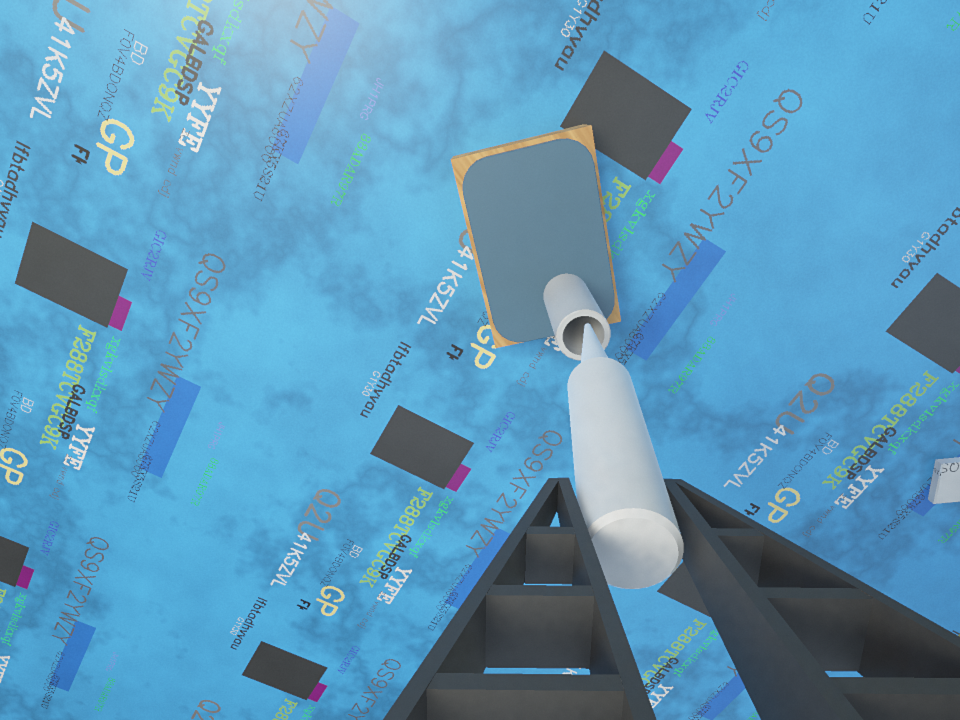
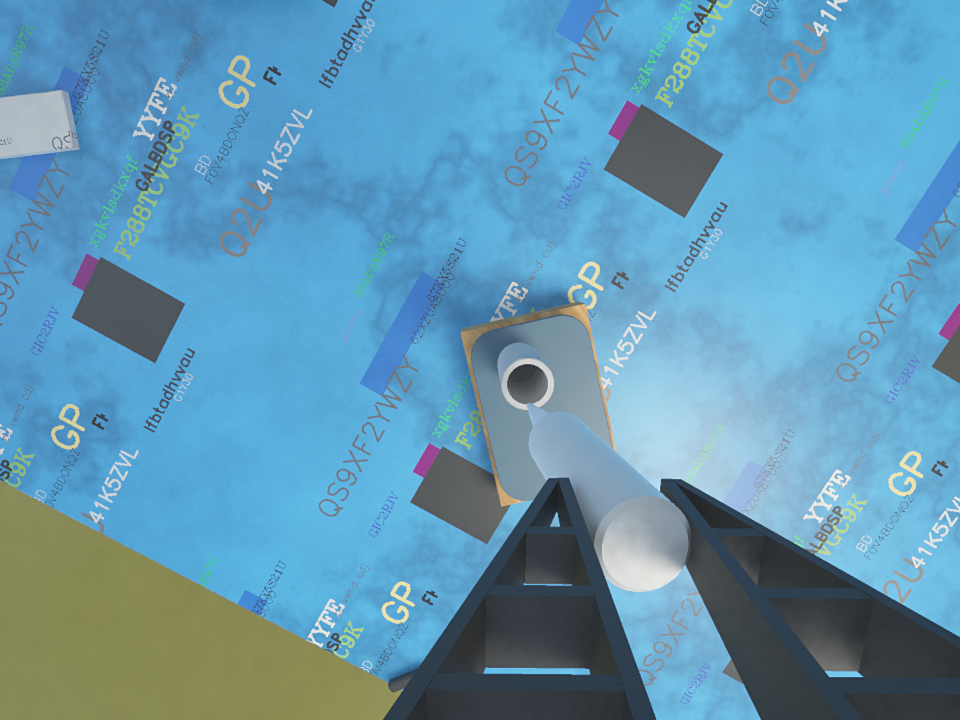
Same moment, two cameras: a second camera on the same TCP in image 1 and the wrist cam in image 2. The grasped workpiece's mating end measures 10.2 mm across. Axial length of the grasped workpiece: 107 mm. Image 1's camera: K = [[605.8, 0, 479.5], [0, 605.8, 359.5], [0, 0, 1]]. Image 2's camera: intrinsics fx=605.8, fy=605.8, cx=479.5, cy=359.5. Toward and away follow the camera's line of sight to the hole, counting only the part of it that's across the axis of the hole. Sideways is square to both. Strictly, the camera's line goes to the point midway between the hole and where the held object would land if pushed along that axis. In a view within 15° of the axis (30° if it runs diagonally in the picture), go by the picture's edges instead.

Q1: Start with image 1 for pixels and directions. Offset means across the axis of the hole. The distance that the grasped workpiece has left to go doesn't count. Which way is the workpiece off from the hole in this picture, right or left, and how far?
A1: Right, 2.4 mm

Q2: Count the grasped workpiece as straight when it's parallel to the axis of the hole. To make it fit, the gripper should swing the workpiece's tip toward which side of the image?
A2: Left

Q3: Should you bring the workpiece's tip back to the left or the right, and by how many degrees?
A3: The left, 5°

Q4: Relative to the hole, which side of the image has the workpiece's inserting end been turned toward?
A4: Right

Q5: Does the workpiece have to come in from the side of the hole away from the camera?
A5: No
